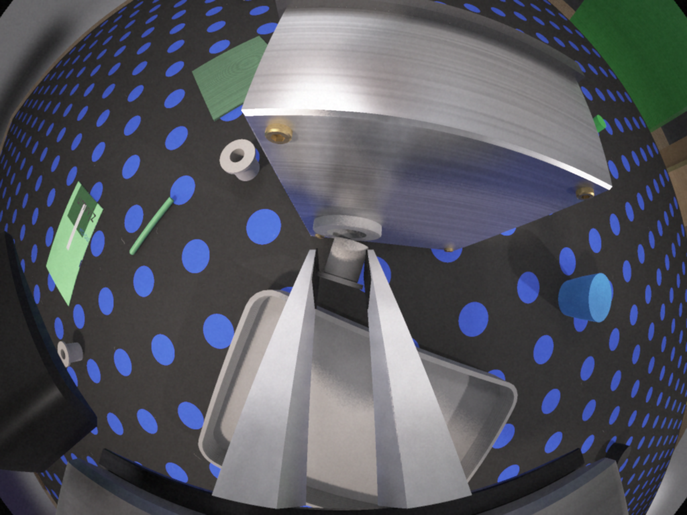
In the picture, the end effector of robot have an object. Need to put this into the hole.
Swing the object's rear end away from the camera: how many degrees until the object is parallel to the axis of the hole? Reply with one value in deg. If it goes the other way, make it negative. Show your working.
If it were straight, the object would be seen about 80° from end-on
It's seen about 81° from end-on
Its rear end leans 81 - 80 = 1° away from the camera, so its leading end points toward the camera
Answer: -1

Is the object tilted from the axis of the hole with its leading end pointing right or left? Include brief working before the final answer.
Leading end at (351, 243)
10 mm back along its center line: (344, 265)
If it were straight, that would be at (349, 266)
The difference has a component of 4.8 px left
At about 2.37 px/mm, that's 4.8 / 2.37 = 2.0 mm
Its rear end leans asin(2.0 / 10) = 12° that way, so its leading end points right
Answer: right

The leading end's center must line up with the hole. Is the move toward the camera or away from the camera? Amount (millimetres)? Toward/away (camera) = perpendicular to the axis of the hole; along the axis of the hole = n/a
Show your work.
Leading end at (351, 243), hole at (346, 233)
Gap along the axis ≈ 1.7 mm
Pushed straight in, it lands at (351, 239)
Its miss has a component of 4.7 px away from the camera
Scale that way ≈ 0.49 px/mm
Offset = 4.7 / 0.49 = 9.6 mm
Answer: 9.6 mm toward
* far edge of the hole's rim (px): (346, 237)
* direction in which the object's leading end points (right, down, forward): [0.30, -0.95, 0.09]
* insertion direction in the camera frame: [0.10, -0.99, 0.12]
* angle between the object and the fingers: 50 degrees
